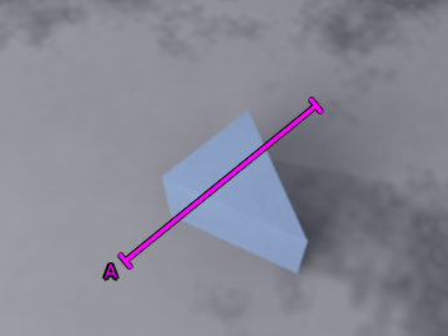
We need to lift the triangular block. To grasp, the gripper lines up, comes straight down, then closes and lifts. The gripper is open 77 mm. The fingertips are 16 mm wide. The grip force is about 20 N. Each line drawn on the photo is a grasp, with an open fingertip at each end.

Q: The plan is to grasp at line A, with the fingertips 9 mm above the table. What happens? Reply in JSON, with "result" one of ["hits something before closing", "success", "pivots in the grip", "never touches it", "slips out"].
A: {"result": "success"}
